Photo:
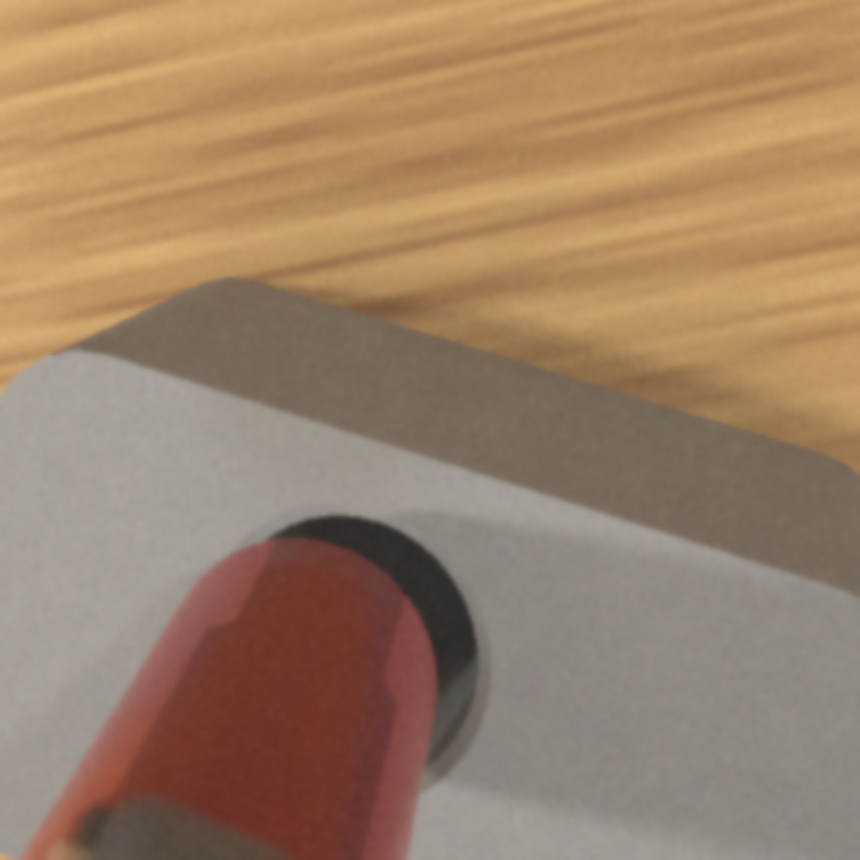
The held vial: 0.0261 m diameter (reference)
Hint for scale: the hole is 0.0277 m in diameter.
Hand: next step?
Swing the held vial's back end 6° left, pivoting on its tip. Shift the held vial 0.7 mm right and 3.1 mm down in the image. Then slide it straight in.
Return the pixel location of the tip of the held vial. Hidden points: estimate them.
(299, 675)
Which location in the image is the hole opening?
(342, 655)
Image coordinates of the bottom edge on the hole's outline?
(343, 794)
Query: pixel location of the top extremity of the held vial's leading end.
(299, 549)
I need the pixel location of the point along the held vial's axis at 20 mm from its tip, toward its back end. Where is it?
(268, 755)
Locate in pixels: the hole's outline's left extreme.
(213, 646)
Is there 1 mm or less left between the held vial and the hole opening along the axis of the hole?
No
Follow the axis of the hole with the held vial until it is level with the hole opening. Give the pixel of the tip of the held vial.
(336, 624)
